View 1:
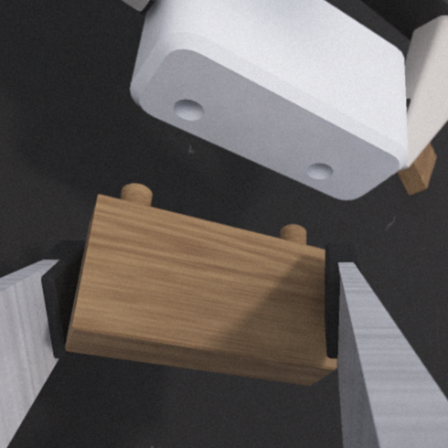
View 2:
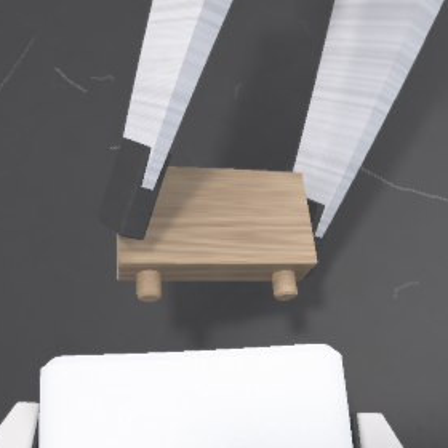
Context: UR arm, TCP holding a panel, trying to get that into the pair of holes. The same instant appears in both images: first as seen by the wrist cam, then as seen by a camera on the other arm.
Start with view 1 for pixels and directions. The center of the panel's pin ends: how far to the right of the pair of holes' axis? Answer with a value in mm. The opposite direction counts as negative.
-7
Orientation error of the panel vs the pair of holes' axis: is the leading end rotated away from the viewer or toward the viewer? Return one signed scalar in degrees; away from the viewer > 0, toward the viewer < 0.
1.1
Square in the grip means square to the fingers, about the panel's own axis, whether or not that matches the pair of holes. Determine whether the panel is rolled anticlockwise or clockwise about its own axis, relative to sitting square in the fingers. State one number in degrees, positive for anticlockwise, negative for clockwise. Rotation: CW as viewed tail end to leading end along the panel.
-24.6
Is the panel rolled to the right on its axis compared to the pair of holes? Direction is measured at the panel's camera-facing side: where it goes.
no
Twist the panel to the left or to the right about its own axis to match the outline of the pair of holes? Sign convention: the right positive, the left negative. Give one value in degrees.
9.9
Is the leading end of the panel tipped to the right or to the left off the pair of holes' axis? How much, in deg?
1.7° left
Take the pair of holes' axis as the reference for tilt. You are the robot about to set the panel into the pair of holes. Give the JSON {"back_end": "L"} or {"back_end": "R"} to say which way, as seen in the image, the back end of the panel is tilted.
{"back_end": "R"}
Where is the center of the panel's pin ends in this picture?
(219, 211)
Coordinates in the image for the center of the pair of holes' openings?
(258, 142)
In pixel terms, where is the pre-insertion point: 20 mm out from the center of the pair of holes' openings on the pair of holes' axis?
(252, 212)
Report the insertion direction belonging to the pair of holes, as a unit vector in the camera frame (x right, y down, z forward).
[0.02, -0.90, 0.45]
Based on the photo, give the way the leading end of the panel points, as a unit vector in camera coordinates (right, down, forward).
[-0.01, -0.89, 0.46]
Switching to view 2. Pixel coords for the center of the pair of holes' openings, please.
(201, 369)
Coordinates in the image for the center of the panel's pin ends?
(219, 298)
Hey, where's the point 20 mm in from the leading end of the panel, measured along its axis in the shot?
(213, 229)
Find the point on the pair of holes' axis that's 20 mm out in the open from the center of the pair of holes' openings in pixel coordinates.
(196, 292)
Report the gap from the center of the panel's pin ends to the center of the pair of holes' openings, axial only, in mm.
20
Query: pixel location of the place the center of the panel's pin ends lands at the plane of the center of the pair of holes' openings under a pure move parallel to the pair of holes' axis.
(225, 372)
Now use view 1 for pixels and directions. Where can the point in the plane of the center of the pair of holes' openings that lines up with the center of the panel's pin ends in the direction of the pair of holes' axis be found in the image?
(227, 142)
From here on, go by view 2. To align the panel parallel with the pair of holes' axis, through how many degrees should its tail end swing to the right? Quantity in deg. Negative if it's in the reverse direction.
0.9
